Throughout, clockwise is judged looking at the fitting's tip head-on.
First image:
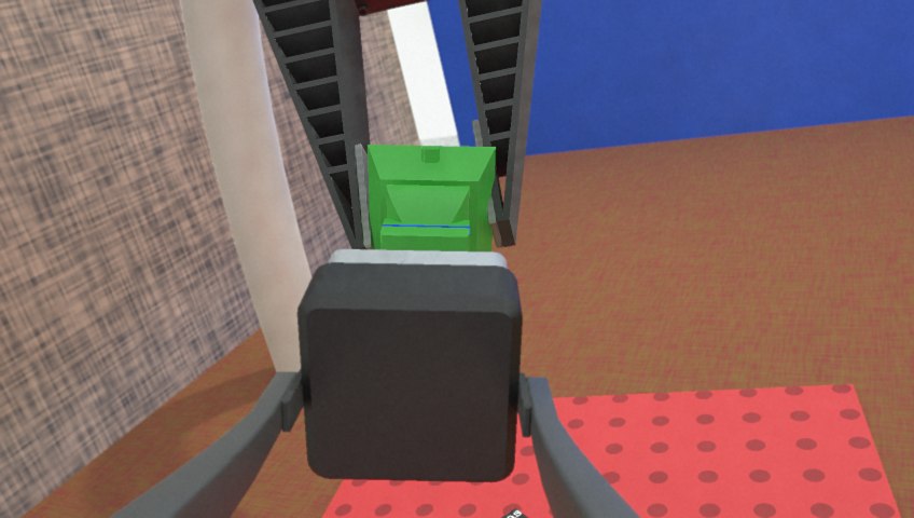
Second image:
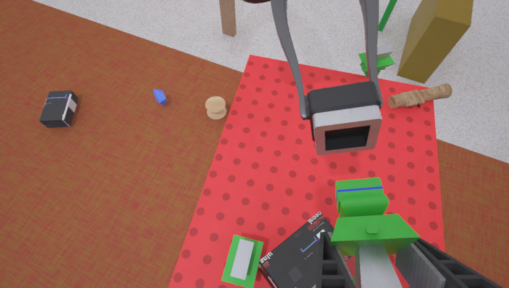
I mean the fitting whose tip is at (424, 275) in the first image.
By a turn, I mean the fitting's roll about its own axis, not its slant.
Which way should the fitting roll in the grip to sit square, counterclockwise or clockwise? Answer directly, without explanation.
counterclockwise
